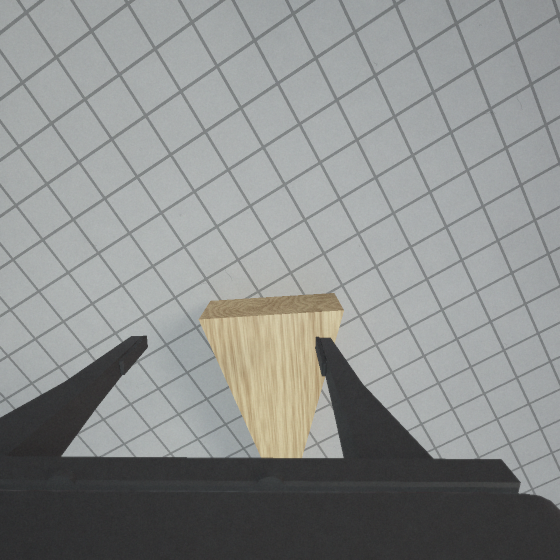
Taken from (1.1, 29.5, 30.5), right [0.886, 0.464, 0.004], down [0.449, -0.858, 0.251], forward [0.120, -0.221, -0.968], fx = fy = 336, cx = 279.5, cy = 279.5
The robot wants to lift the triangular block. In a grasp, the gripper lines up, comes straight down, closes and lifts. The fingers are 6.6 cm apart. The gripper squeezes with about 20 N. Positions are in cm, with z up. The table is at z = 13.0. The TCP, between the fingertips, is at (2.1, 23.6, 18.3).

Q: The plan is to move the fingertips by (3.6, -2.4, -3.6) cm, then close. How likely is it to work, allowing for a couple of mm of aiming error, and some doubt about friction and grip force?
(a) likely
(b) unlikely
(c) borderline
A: a

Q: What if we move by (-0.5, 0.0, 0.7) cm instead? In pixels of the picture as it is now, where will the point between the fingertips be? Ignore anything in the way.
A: (217, 343)

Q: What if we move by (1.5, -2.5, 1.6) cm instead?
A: (232, 432)

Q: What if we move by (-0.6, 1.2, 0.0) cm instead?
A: (231, 309)

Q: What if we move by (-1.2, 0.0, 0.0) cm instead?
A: (203, 328)
